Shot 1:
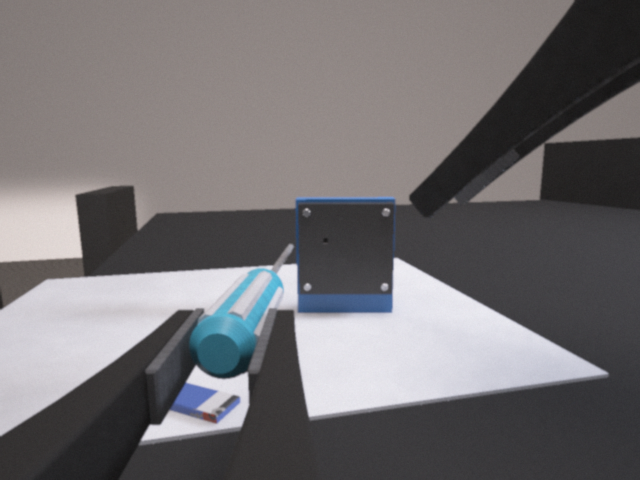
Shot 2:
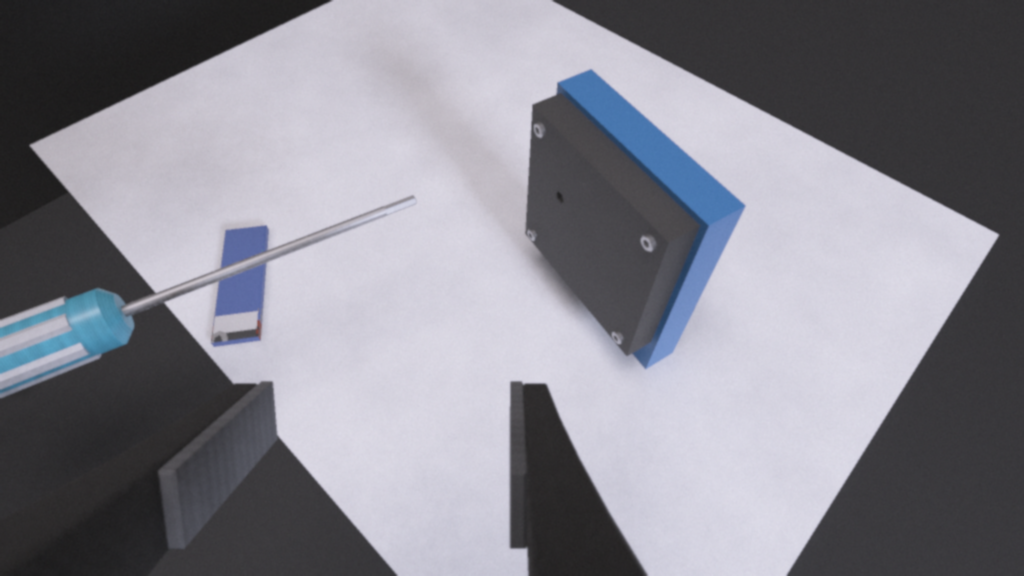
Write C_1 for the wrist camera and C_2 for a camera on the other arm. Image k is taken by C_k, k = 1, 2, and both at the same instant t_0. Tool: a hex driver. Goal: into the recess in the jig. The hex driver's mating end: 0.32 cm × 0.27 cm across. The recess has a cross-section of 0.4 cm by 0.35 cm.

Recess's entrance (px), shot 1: (325, 240)
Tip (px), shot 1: (290, 246)
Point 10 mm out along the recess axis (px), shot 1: (325, 243)
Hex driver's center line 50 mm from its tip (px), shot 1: (277, 266)
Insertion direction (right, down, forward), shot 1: [0.02, -0.18, 0.98]
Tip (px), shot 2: (415, 199)
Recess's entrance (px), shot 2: (559, 197)
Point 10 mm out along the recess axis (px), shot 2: (533, 209)
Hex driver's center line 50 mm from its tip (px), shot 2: (252, 262)
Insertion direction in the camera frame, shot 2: [0.85, -0.43, 0.32]
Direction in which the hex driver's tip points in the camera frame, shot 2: [0.86, -0.40, 0.32]
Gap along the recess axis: 41.2 mm
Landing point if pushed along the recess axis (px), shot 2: (527, 150)
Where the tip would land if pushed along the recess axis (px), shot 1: (296, 234)
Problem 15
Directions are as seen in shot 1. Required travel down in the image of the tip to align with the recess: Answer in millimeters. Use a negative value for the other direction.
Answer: 4.5
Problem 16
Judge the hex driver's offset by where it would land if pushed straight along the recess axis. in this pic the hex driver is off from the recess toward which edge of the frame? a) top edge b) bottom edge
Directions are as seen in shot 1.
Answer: a
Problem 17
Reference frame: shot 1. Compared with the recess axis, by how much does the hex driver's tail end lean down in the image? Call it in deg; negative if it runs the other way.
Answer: -1
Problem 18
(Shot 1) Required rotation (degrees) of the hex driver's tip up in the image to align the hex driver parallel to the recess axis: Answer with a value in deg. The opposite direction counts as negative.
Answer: 1
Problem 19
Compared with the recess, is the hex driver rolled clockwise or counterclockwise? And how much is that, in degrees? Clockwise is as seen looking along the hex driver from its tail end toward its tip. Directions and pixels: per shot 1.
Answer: Hard to tell from this view: somewhere between 23 degrees clockwise and 12 degrees counterclockwise. I'd look again from closer, or from another side.
